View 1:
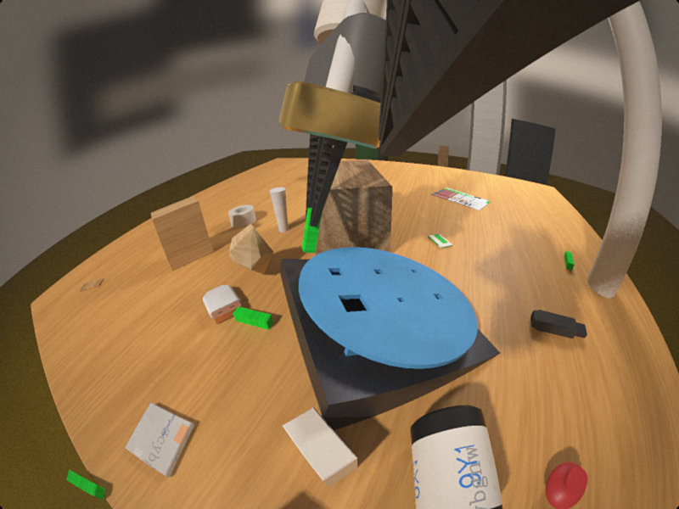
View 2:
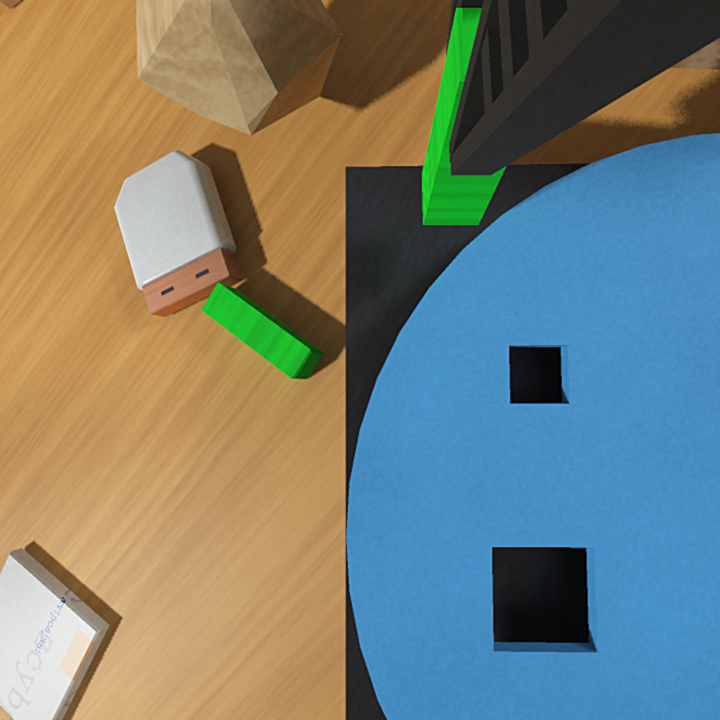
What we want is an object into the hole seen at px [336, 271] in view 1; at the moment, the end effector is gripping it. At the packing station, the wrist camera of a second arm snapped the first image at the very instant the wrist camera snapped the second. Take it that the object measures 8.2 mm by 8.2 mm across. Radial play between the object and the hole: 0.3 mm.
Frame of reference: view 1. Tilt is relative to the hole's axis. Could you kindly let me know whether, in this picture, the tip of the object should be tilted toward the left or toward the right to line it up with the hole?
The tip should be tilted toward the left.
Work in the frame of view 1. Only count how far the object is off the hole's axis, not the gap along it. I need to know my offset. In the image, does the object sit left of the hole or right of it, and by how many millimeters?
Left of it, 22 mm
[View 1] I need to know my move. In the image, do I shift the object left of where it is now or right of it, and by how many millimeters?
Right of it, 22 mm
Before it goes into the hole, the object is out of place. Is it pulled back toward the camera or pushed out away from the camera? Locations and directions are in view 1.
Pushed out
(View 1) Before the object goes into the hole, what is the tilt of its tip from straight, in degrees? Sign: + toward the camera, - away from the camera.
+8.3°
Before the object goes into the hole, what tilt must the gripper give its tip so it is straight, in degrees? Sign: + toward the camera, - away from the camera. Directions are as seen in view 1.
-8.3°
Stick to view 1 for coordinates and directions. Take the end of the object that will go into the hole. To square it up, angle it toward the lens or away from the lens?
Away from the lens
